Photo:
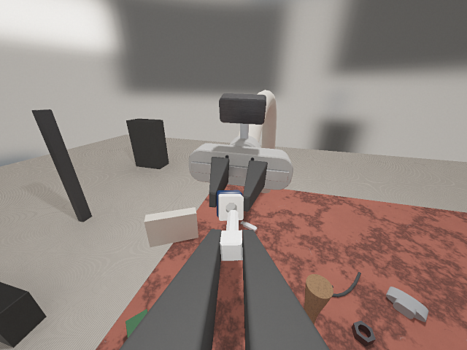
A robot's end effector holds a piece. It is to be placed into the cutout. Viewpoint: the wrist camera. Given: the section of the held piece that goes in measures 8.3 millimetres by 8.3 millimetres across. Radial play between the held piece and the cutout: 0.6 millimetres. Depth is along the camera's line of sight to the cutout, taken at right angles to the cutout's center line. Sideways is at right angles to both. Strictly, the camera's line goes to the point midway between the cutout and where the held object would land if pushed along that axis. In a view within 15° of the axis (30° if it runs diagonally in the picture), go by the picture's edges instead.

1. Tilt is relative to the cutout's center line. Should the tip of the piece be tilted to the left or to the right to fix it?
The tip should be tilted to the left.

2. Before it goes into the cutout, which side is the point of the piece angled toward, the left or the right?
It's angled toward the right.

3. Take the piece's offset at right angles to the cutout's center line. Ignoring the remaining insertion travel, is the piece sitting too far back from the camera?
Yes.

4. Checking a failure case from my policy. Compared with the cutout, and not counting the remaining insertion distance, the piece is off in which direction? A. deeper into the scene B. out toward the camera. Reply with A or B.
A

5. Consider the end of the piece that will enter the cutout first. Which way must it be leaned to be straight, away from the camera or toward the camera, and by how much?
Away from the camera, 8°

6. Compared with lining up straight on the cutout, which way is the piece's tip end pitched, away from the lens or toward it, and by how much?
Toward the lens, 8°
